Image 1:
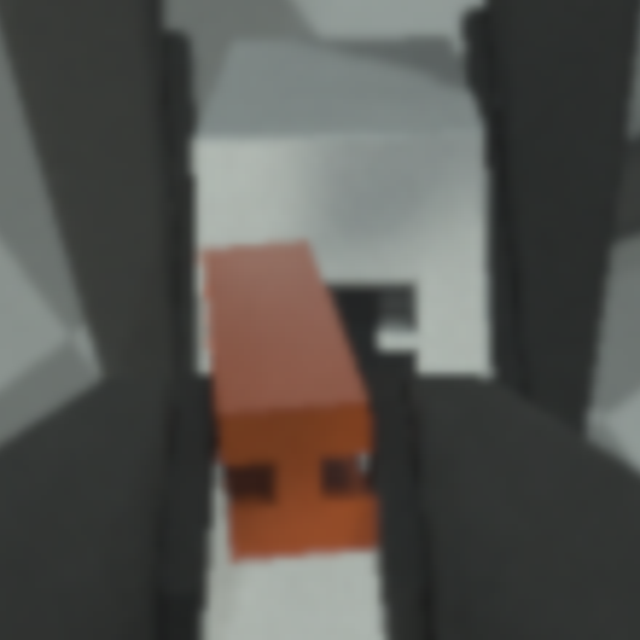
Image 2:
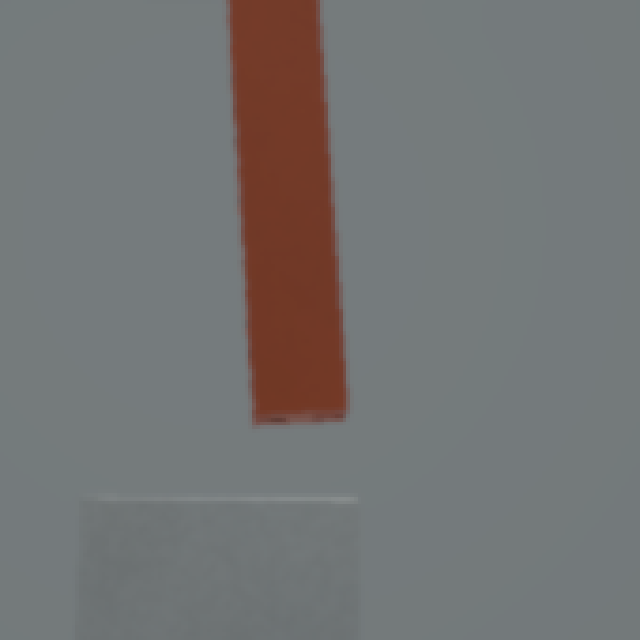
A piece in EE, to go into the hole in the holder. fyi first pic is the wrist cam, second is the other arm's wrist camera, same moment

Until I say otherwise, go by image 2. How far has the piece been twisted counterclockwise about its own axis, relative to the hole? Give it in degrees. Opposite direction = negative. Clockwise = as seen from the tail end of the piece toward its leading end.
3
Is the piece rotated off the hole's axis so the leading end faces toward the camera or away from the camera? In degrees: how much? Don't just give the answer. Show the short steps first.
Leading end at [299, 418]
30 mm back along its center line: [274, 44]
If it were straight, that would be at [301, 46]
The difference has a component of 2.6 px toward the camera
At about 4.15 px/mm, that's 2.6 / 4.15 = 0.6 mm
Its tail end leans asin(0.6 / 30) = 1° that way, so its leading end points away from the camera
=> 1° away
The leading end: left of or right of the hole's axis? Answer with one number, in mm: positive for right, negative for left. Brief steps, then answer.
Leading end at [299, 418], hole at [215, 513]
Gap along the axis ≈ 6.9 mm
Pushed straight in, it lands at [299, 509]
Its miss has a component of 84.3 px right
Scale that way ≈ 13.01 px/mm
Offset = 84.3 / 13.01 = 6.5 mm
=> 6.5
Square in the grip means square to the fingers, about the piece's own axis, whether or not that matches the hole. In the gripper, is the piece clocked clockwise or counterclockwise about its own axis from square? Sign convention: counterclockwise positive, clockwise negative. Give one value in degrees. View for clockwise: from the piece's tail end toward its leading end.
3
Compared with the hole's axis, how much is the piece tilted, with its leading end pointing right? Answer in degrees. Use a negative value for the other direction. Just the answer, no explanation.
4
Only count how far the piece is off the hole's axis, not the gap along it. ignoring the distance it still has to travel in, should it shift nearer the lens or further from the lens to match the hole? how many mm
further from the lens, 4.7 mm
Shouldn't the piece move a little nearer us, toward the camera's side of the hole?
No
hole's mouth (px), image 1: [360, 341]
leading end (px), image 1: [258, 297]
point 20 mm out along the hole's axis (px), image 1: [361, 410]
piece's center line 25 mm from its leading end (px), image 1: [274, 371]
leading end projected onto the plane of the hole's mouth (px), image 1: [261, 278]
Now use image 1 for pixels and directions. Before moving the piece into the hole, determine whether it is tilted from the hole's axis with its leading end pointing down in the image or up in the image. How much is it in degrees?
1° down
